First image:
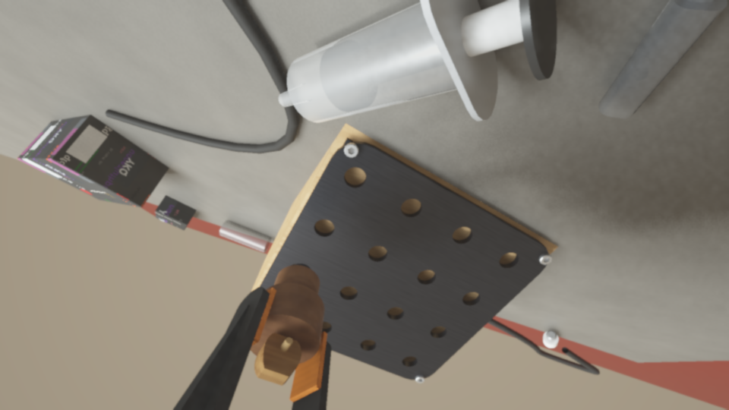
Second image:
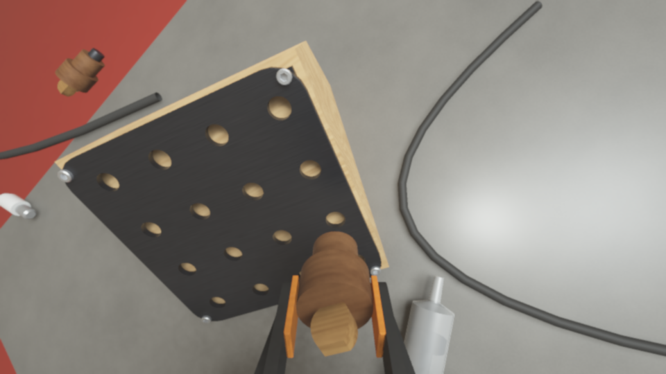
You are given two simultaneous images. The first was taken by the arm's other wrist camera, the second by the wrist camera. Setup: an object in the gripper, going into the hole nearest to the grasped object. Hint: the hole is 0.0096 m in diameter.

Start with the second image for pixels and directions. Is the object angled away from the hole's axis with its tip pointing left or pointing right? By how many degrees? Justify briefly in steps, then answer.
Tip at (335, 238)
30 mm back along its center line: (334, 298)
If it were straight, that would be at (335, 299)
The difference has a component of 0.5 px left
At about 3.17 px/mm, that's 0.5 / 3.17 = 0.2 mm
Its rear end leans asin(0.2 / 30) = 0° that way
Answer: 0 degrees
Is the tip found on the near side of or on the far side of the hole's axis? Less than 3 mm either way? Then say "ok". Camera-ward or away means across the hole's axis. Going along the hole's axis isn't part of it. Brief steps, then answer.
The second image: tip at (335, 238), hole at (335, 219)
The first image: tip at (301, 271), hole at (324, 228)
Let g be the gap along the axis, d the offset away from the second image's camera, and s the offset to the right in the second image
s ≈ 0.0 mm
In the second image it looks 7.5 mm out along the axis: 0.58 g + 0.81 d = 7.5
In the first image it looks 19.3 mm out along the axis: 0.53 g - 0.66 d - 0.54 s = 19.3
Solving: g = 25.3 mm, d = -8.9 mm
Answer: Near side
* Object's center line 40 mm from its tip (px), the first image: (278, 357)
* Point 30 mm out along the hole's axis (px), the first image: (316, 268)
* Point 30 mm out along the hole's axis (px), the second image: (335, 263)
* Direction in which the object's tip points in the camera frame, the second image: [0.01, -0.51, 0.86]
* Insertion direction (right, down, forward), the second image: [0.00, -0.51, 0.86]
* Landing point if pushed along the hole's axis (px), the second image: (335, 204)
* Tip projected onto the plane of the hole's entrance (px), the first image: (310, 238)
